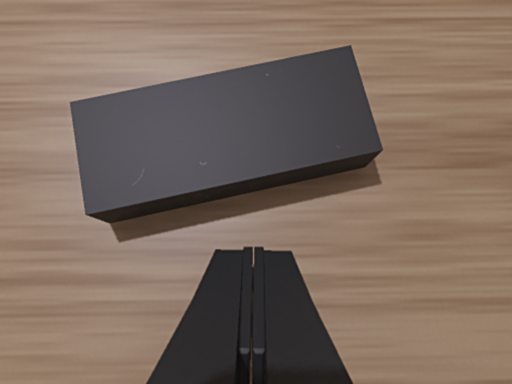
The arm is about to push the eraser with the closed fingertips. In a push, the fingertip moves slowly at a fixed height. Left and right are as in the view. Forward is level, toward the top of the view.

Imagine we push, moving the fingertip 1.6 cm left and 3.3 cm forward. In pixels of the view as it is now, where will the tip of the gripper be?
[181, 121]

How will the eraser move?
It slides, and turns clockwise by about 30° (seen from above).

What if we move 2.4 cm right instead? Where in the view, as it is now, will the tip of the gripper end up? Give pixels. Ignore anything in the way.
[366, 273]

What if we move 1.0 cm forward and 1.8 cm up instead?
[253, 209]
